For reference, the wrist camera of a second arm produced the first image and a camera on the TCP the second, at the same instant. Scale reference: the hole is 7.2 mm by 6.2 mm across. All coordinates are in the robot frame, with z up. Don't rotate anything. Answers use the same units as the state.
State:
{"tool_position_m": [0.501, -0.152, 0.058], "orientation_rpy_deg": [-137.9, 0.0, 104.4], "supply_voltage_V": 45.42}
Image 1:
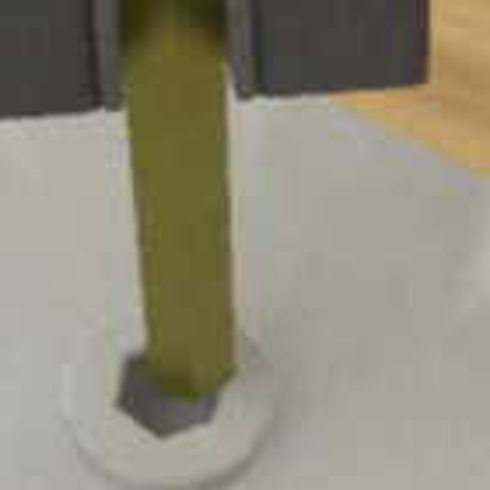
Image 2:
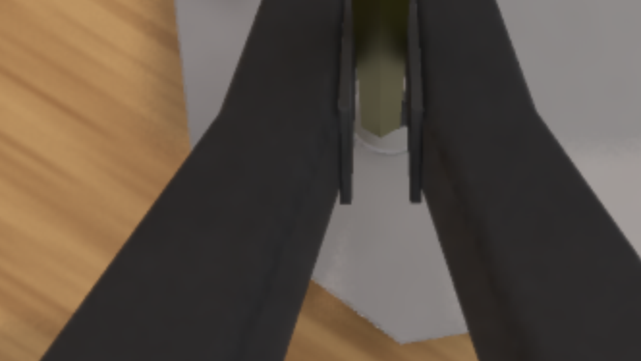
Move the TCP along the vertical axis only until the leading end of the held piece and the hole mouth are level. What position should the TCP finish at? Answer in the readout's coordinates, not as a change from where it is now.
[0.501, -0.152, 0.058]
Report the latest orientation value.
[-137.9, 0.0, 104.4]
